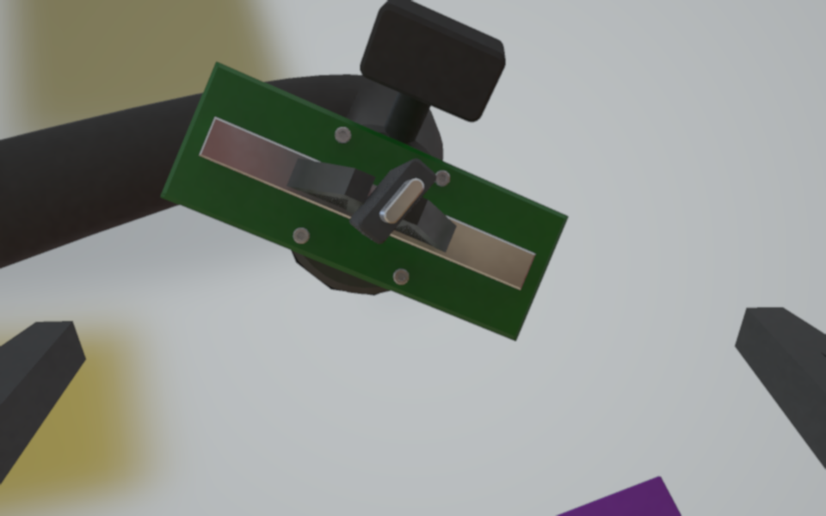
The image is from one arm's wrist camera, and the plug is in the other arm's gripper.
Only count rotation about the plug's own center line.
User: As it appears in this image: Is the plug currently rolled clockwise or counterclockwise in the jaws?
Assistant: Clockwise
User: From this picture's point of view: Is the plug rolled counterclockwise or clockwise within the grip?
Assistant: Clockwise
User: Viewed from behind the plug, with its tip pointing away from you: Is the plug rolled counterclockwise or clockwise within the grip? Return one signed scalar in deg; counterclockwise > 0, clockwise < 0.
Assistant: 18
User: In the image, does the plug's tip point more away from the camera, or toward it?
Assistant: Toward
